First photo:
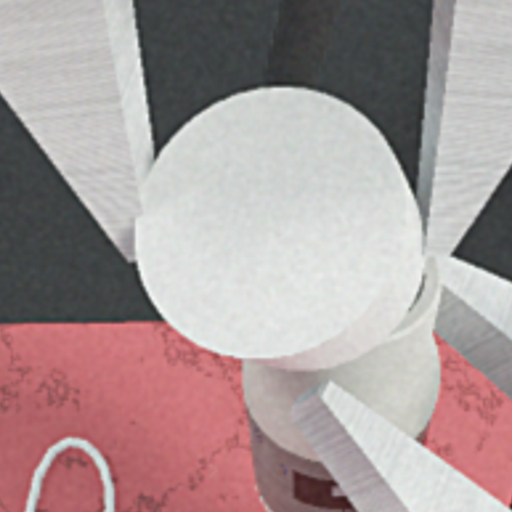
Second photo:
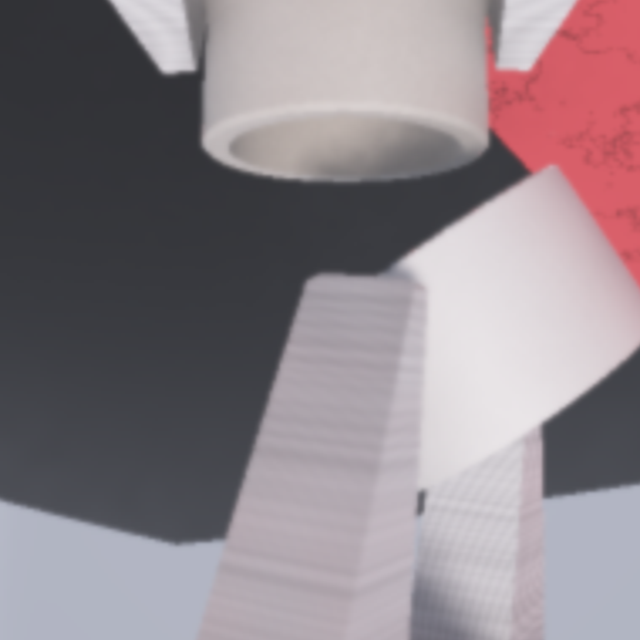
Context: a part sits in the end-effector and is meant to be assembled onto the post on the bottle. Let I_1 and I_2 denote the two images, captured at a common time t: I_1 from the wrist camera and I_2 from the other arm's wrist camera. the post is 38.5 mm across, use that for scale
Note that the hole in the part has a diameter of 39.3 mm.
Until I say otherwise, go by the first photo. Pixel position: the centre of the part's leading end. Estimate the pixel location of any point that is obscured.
(306, 252)
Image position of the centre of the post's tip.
(347, 270)
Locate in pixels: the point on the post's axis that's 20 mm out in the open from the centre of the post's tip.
(352, 197)
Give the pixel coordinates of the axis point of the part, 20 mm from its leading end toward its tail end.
(272, 224)
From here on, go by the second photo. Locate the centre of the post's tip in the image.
(345, 150)
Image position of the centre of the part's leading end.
(425, 254)
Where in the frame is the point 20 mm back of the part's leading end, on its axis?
(507, 374)
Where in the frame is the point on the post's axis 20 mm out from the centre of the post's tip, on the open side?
(345, 297)
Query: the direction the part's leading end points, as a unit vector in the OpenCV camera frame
[-0.57, -0.82, -0.02]
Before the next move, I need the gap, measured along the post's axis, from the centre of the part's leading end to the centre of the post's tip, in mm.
14 mm
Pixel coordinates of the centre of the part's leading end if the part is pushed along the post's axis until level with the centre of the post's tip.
(424, 158)
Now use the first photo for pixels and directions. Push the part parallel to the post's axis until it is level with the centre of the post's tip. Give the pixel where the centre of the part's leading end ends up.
(306, 300)
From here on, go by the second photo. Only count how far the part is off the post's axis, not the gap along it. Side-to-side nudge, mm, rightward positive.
-11 mm
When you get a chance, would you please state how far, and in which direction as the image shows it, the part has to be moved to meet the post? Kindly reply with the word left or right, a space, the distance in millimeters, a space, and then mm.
left 11 mm
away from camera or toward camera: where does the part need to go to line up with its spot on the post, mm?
toward camera, 5 mm
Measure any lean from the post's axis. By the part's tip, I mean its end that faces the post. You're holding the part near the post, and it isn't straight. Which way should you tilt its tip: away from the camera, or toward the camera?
away
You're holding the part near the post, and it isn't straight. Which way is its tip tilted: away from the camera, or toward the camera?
toward
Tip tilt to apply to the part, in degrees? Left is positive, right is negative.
-34°
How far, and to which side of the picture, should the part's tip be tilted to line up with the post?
34° to the right
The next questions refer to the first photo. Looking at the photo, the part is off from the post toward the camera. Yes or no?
Yes
